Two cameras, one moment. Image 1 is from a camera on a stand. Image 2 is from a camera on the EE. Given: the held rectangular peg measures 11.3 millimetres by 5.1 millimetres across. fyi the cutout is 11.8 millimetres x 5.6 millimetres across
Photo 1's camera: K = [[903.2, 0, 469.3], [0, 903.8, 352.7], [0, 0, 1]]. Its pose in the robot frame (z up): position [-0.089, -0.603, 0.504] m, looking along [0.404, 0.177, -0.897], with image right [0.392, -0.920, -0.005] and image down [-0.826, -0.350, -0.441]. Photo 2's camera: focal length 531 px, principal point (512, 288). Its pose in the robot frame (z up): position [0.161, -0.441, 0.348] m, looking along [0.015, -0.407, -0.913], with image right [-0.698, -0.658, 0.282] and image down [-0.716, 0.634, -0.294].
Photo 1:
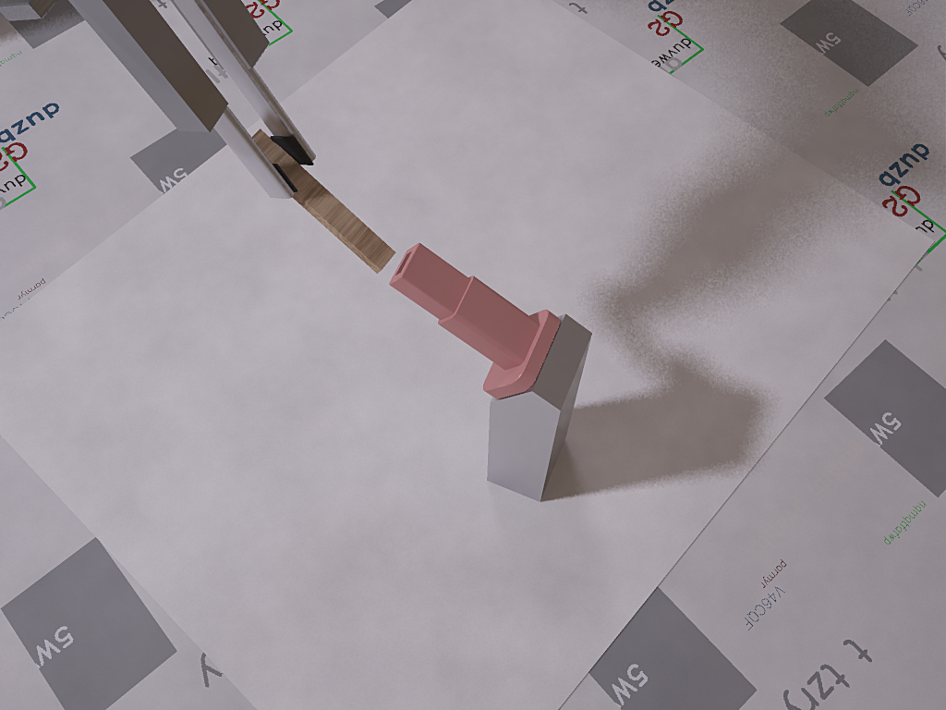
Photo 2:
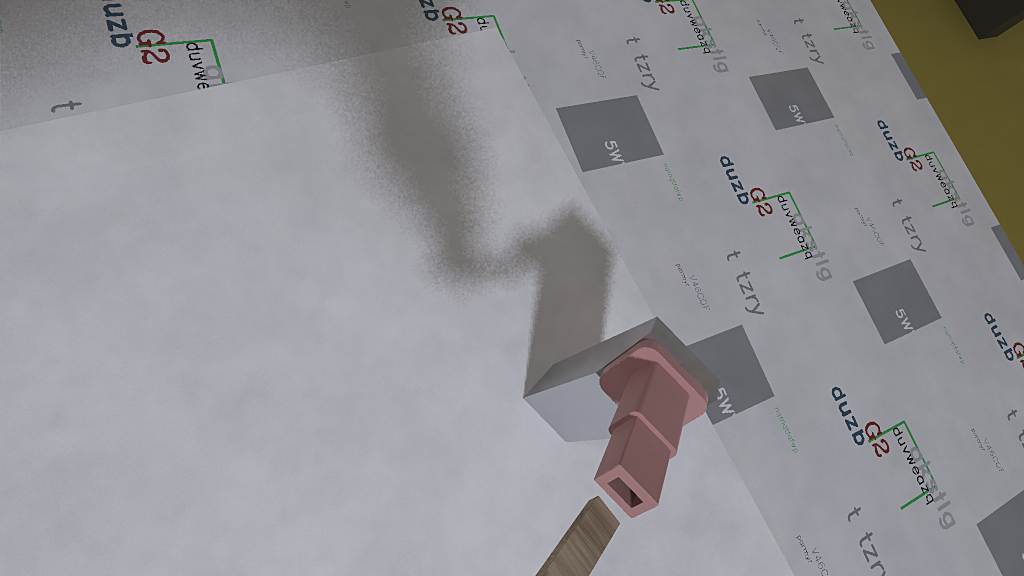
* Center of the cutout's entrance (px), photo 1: (403, 263)
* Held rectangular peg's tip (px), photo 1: (386, 263)
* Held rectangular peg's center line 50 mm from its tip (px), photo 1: (298, 183)
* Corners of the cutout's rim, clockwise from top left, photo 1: (406, 254), (412, 250), (400, 272), (395, 275)
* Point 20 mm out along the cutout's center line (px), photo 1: (365, 236)
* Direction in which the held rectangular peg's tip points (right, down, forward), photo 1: [0.72, 0.65, 0.22]
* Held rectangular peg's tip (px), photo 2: (604, 511)
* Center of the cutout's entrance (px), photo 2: (625, 492)
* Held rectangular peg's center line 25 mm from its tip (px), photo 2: (571, 562)
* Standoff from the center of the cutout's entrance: 4.5 mm
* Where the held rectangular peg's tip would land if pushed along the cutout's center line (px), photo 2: (607, 502)
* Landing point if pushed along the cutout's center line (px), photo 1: (395, 268)

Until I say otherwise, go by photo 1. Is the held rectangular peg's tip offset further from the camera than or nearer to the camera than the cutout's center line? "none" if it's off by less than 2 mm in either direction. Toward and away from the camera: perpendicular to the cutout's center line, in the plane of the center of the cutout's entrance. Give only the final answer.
Further

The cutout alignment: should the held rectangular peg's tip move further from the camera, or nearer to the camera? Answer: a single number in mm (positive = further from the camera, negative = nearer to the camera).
-7.7

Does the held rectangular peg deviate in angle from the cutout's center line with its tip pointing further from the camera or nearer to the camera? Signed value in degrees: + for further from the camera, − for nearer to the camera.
-7

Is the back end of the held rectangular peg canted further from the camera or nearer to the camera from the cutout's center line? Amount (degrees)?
Further, 7 degrees

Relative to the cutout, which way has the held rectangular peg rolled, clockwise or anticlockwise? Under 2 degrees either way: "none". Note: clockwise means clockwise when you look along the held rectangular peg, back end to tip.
none

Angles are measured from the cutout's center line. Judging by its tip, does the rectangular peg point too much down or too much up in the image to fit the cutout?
down

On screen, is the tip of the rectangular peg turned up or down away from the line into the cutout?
down

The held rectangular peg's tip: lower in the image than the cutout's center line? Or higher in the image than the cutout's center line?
Lower

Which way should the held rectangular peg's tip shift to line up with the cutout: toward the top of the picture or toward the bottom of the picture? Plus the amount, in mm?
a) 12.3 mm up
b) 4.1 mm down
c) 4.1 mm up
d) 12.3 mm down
c

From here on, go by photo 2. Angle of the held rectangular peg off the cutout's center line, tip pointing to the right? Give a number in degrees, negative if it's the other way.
9
